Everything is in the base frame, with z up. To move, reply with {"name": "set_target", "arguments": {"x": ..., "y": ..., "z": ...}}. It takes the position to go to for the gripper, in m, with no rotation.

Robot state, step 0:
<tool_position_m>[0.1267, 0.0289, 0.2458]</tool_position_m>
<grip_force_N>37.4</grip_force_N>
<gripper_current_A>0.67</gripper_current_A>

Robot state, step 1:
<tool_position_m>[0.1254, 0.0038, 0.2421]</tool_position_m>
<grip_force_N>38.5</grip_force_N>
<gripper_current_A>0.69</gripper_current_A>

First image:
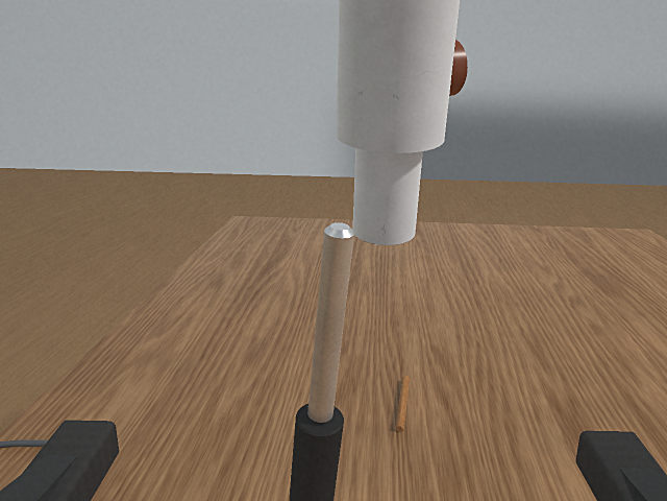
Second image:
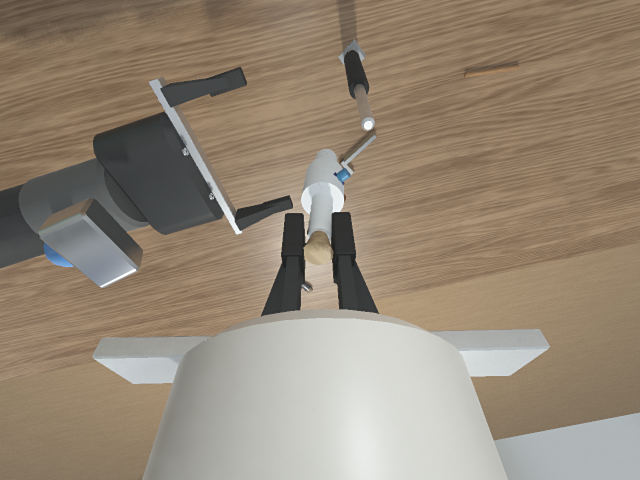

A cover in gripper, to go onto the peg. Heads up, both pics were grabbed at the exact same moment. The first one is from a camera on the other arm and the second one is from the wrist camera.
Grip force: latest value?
38.5 N

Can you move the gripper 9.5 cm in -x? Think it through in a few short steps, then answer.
Now at [0.1254, 0.0038, 0.2421]
Move by [-0.0950, 0.0000, 0.0000]
x: 0.1254 - 0.0950 = 0.0304
y: 0.0038 + 0.0000 = 0.0038
z: 0.2421 + 0.0000 = 0.2421
Answer: {"name": "set_target", "arguments": {"x": 0.0304, "y": 0.0038, "z": 0.2421}}
